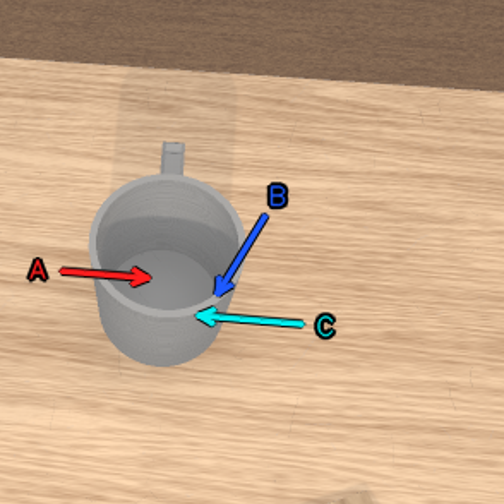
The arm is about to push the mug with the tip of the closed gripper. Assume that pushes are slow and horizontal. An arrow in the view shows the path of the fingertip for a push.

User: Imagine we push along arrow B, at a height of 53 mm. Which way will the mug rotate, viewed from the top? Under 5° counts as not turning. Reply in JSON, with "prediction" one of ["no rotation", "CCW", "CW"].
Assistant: {"prediction": "CW"}

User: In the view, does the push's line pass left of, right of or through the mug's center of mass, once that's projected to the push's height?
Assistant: Right of it

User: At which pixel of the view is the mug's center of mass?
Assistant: (164, 270)

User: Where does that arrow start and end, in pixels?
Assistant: From (265, 216) to (217, 293)
